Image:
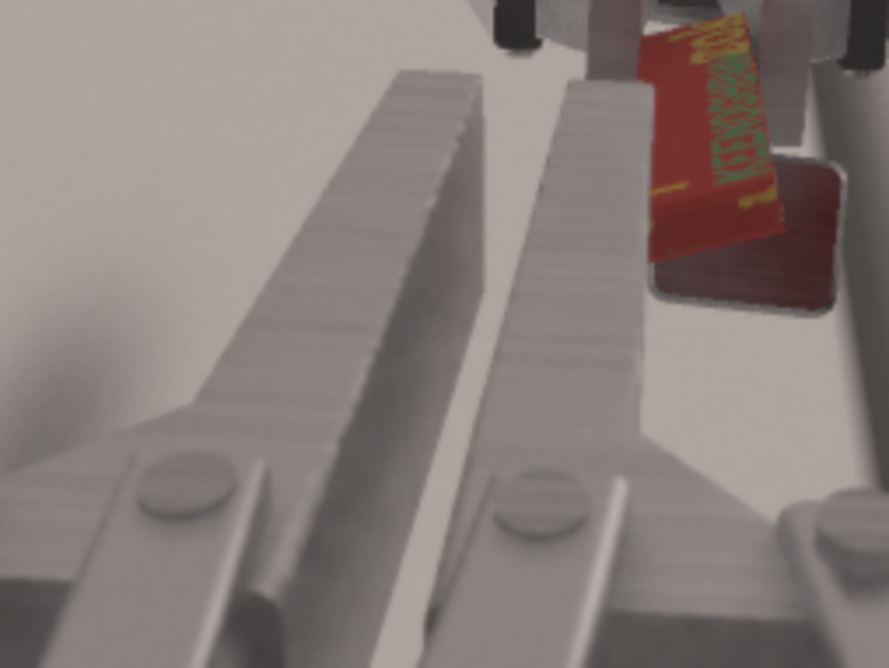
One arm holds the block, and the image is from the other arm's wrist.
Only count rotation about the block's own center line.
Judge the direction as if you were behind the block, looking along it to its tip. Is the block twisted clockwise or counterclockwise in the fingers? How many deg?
Clockwise, 17°
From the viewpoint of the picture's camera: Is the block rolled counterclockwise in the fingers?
Yes
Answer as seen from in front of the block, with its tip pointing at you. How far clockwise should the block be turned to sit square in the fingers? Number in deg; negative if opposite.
17
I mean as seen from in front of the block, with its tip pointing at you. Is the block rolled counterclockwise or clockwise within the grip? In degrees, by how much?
Counterclockwise, 17°
